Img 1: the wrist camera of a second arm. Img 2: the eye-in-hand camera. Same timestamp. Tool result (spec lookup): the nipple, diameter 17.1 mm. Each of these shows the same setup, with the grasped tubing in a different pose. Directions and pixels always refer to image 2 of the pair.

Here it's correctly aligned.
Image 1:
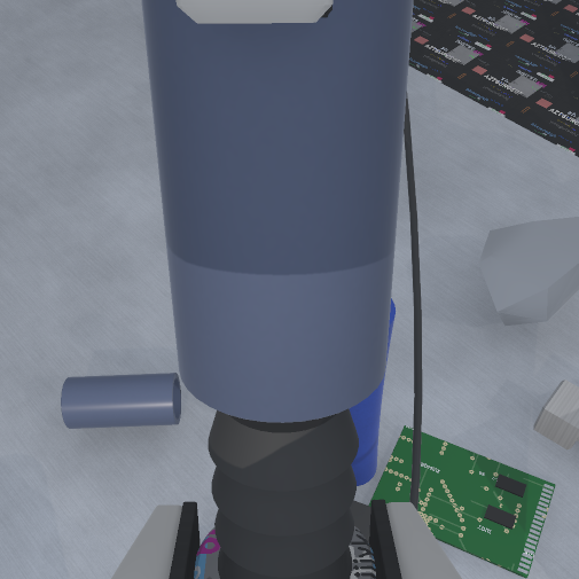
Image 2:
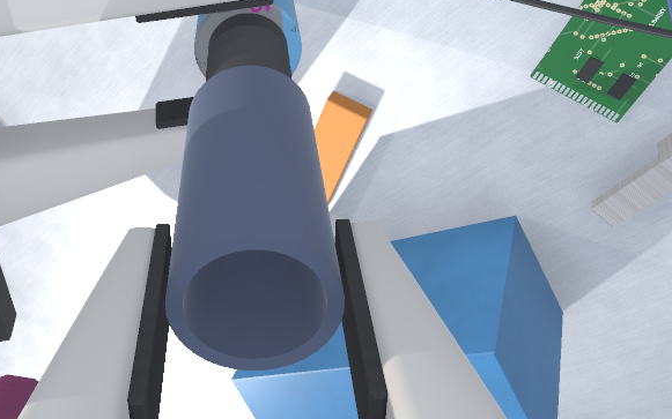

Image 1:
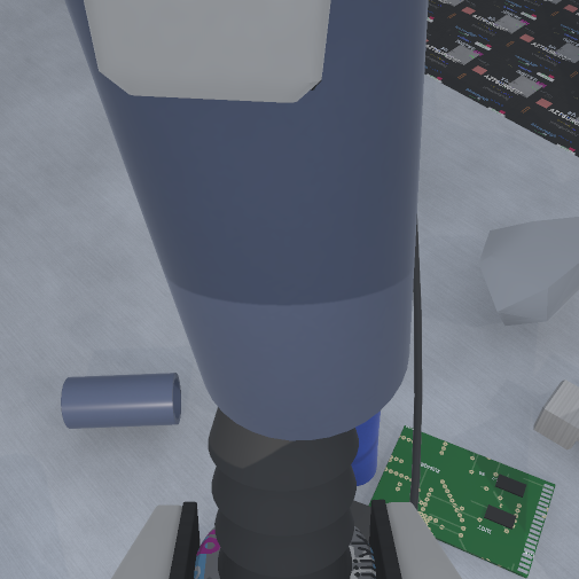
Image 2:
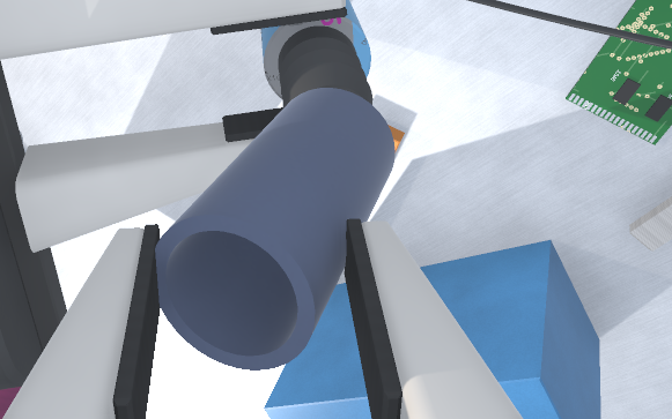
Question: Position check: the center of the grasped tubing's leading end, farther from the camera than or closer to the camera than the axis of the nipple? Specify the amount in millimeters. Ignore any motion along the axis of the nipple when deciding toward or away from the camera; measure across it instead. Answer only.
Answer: farther, 2 mm

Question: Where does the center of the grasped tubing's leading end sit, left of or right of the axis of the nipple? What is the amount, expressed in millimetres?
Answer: left, 1 mm
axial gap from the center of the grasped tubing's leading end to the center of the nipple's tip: 6 mm

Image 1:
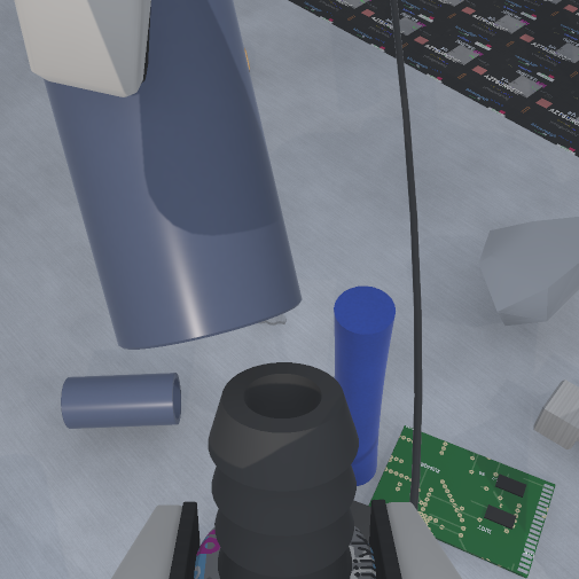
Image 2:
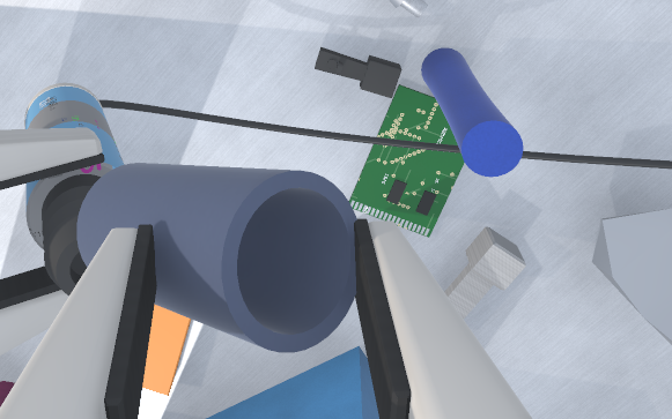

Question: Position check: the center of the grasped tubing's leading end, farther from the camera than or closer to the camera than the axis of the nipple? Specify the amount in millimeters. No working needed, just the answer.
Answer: closer, 8 mm

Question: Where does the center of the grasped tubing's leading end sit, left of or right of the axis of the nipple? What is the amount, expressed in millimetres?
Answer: right, 9 mm
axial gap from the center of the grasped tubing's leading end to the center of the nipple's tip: 4 mm
